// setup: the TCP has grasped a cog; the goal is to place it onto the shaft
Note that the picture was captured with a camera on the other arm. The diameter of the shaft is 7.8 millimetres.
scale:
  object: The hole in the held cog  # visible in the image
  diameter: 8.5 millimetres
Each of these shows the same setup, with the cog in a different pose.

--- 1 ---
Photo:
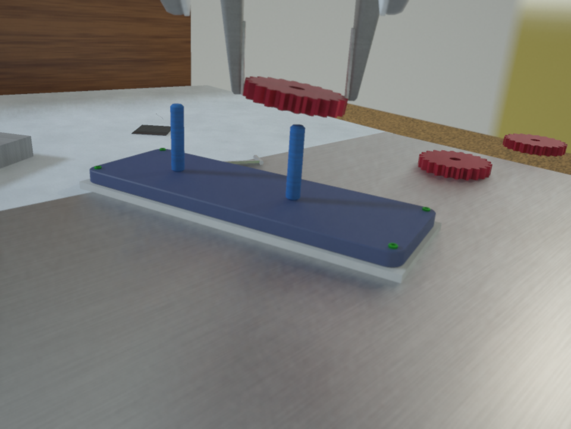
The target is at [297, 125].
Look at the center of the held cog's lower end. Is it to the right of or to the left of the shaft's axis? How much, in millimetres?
3 mm left
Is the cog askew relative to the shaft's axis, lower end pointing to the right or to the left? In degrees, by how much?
7° left
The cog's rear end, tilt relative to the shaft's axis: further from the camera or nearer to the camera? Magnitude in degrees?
0°
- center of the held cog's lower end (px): [293, 104]
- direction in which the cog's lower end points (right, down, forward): [-0.19, 0.91, 0.36]

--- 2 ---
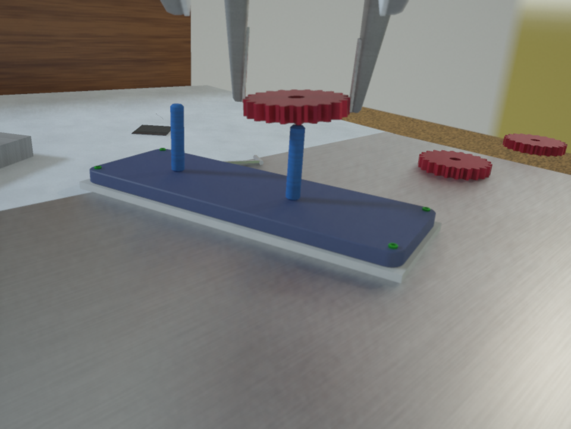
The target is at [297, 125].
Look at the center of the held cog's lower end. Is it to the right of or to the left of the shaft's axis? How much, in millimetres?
1 mm left
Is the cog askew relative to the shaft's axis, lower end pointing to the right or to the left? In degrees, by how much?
4° right
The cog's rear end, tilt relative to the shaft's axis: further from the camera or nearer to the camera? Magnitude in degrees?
0°
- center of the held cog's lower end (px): [296, 113]
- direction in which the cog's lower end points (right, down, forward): [0.01, 0.93, 0.37]

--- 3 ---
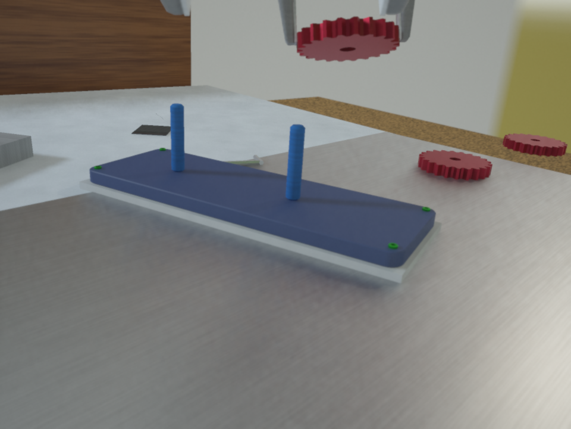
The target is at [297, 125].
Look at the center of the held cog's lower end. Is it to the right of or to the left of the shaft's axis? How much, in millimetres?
22 mm right
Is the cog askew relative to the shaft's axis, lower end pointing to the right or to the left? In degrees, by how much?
7° right
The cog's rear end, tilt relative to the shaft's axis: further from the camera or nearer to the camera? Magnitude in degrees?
18° further
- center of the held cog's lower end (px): [347, 49]
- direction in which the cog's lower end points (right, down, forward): [0.03, 1.00, 0.05]

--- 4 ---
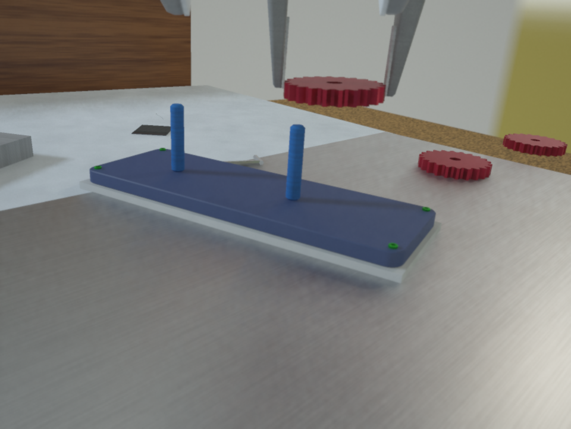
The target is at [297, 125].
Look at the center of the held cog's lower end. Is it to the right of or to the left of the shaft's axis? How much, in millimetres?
17 mm right
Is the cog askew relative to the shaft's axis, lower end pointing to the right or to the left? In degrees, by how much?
2° right
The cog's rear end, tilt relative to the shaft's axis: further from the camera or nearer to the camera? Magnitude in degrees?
0°
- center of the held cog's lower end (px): [333, 98]
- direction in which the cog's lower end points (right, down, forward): [-0.03, 0.93, 0.37]

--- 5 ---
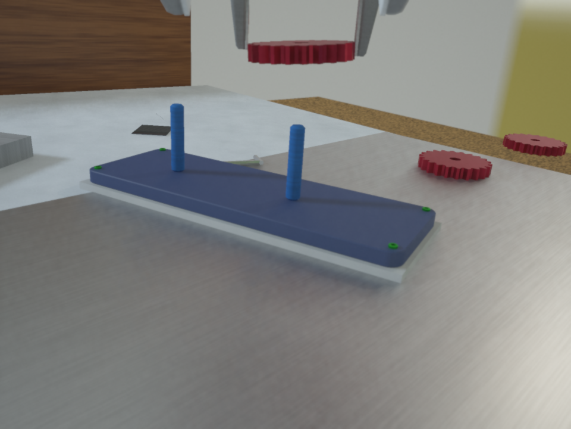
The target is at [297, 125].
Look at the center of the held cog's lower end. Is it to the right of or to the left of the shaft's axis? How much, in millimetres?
1 mm left
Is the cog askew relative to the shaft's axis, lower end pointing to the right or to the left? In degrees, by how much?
5° right
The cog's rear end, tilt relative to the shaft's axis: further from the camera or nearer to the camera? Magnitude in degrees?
0°
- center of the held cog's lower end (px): [301, 59]
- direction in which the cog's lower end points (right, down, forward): [0.02, 0.93, 0.36]

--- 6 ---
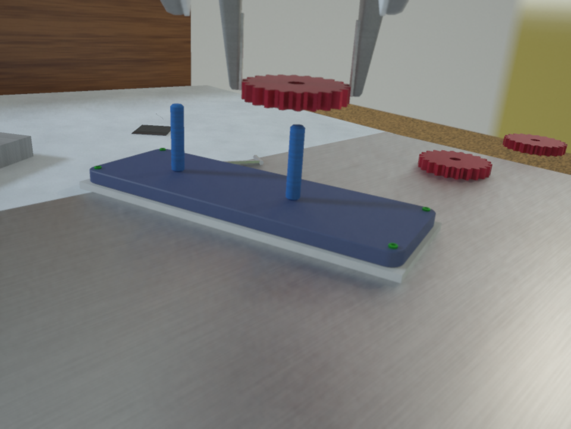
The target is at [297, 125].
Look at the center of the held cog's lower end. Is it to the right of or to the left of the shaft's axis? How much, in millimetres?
2 mm left
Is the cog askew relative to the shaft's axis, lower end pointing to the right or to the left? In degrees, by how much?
0°
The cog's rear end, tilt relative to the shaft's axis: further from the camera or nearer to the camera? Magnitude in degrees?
2° nearer
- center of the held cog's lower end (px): [295, 99]
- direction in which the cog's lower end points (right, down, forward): [-0.05, 0.92, 0.39]

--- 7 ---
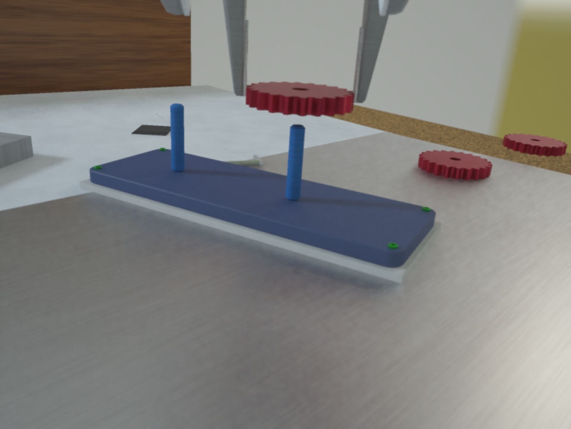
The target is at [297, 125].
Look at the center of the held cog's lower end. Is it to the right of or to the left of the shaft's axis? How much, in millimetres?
0 mm
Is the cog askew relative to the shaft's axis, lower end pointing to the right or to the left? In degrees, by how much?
0°
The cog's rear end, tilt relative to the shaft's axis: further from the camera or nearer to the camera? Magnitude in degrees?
0°
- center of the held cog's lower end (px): [299, 106]
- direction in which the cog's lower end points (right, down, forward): [-0.06, 0.93, 0.36]

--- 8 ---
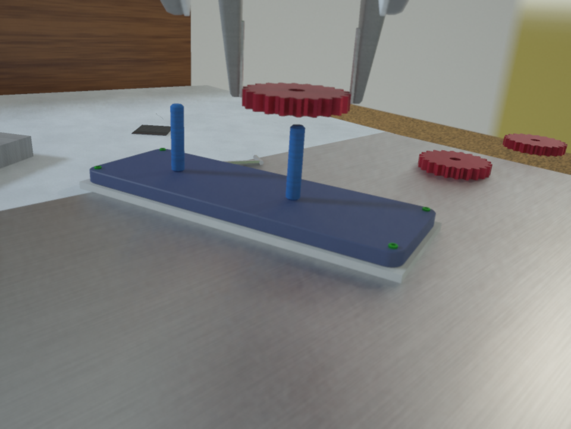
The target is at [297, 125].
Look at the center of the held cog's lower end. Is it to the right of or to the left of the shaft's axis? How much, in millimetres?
2 mm left
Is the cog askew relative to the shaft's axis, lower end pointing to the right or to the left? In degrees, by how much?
1° right
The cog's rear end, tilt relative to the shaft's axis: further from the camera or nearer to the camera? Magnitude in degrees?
0°
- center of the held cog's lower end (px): [295, 107]
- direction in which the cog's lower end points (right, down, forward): [-0.05, 0.93, 0.36]
